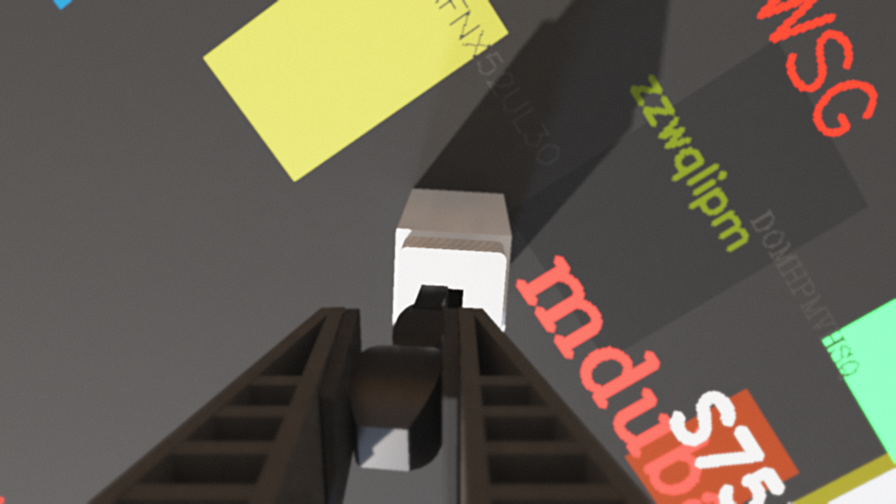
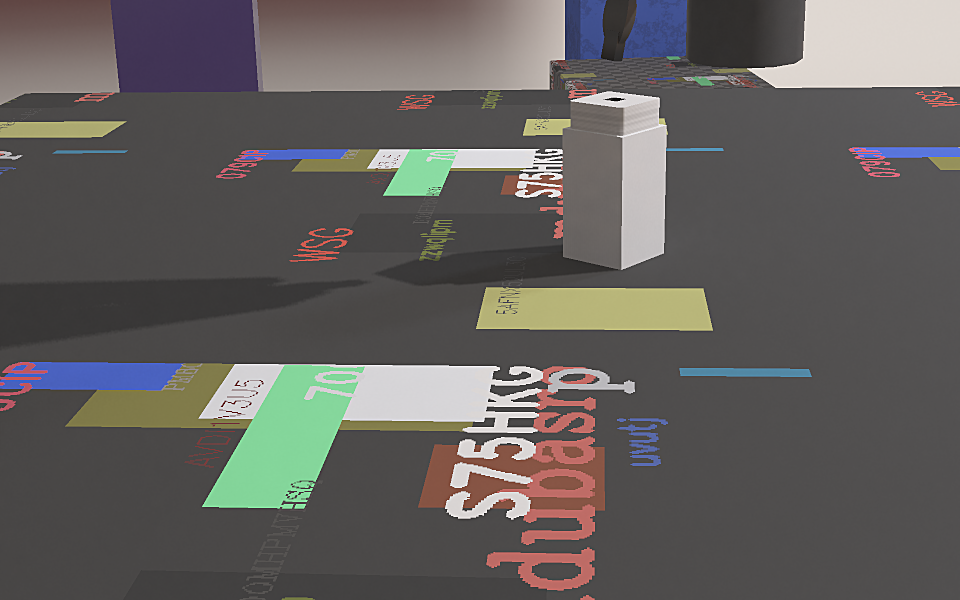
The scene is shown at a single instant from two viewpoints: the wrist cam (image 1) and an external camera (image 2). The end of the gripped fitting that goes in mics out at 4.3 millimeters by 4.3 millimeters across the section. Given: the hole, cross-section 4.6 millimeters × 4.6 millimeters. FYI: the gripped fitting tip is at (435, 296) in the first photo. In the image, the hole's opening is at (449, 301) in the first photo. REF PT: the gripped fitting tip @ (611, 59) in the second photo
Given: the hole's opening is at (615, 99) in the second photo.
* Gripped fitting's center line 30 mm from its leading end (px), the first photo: (396, 409)
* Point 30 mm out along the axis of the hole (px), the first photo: (443, 375)
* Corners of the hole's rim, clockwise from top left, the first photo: (437, 287), (463, 289), (462, 314), (436, 312)
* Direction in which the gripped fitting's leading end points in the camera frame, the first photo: [0.14, -0.40, 0.90]
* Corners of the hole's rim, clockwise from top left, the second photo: (603, 99), (613, 97), (626, 99), (616, 101)
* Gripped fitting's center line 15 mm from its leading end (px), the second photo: (621, 4)
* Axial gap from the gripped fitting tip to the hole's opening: 11.8 mm
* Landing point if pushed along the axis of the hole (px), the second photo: (611, 102)
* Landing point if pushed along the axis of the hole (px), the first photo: (438, 273)

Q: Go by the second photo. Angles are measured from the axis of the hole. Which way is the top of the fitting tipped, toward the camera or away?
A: away

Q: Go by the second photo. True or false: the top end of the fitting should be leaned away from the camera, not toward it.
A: False

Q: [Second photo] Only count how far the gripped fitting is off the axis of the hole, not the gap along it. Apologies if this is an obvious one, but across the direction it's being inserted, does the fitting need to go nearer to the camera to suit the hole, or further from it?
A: further

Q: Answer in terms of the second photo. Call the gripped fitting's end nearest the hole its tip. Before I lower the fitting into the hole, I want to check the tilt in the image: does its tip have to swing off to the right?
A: Yes

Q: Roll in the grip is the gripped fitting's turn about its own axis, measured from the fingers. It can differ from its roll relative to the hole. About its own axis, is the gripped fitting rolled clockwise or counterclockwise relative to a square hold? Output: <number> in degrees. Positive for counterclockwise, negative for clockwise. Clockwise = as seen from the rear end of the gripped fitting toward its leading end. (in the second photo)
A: 1

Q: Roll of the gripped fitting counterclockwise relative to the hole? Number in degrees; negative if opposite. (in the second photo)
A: 3
